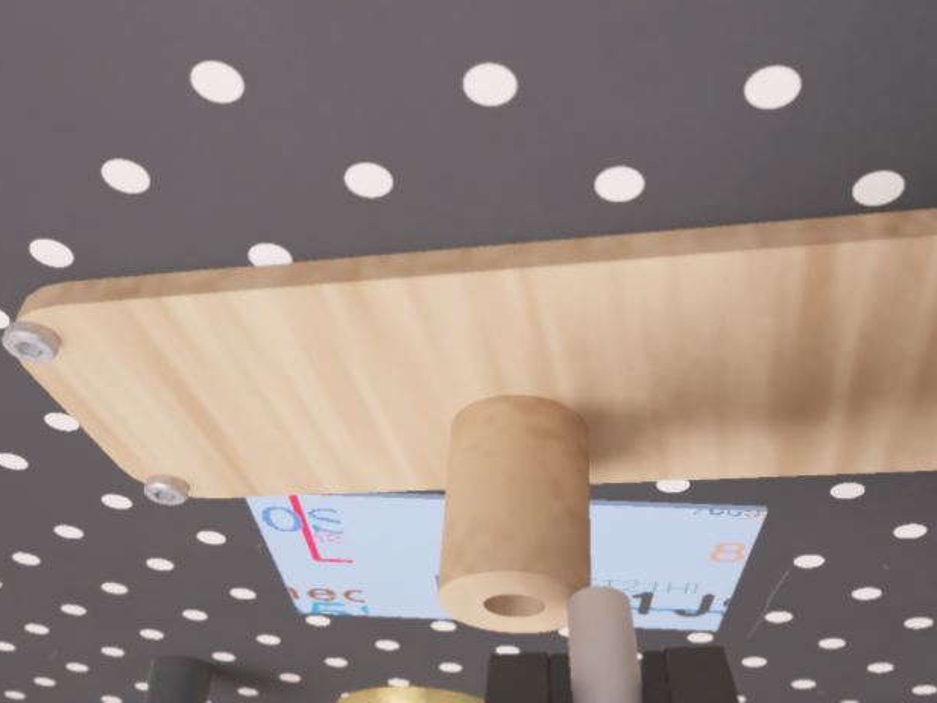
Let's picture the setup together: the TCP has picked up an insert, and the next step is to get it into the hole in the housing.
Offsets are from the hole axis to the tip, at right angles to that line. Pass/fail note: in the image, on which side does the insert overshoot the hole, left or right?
Right
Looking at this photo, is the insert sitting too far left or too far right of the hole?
It's sitting too far right.
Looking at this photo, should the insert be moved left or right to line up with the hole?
It should be moved left.
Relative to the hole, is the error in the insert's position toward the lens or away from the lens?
Toward the lens
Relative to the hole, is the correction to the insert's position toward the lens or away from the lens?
Away from the lens
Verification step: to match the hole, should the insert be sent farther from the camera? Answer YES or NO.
YES
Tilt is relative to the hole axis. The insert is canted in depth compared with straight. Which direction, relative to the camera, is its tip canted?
Away from the camera
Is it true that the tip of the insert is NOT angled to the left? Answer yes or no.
no
